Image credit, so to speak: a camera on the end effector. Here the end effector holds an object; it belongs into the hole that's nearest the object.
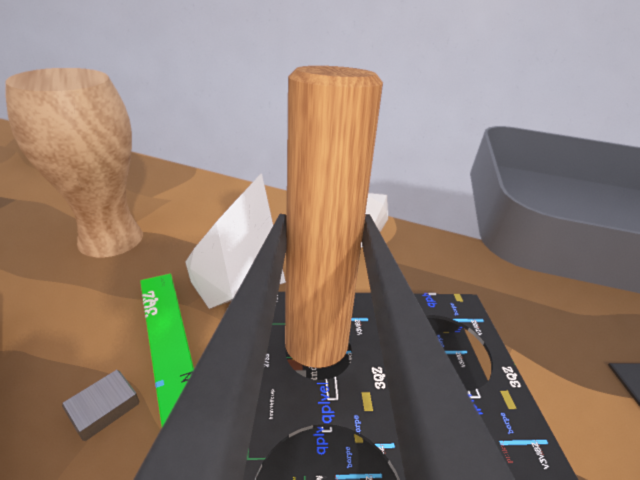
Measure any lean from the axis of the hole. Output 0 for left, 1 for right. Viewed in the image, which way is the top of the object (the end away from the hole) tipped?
0

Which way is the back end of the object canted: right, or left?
It's canted left.

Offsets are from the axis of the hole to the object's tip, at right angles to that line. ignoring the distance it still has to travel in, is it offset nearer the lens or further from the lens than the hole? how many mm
nearer the lens, 0.9 mm

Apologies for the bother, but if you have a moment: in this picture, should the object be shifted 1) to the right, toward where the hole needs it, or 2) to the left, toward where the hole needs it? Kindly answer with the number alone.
1

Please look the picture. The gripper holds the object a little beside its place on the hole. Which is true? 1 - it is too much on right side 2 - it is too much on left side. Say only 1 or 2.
2

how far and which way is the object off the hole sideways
1.3 mm left

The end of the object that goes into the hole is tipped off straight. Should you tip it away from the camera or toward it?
away

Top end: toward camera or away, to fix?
toward
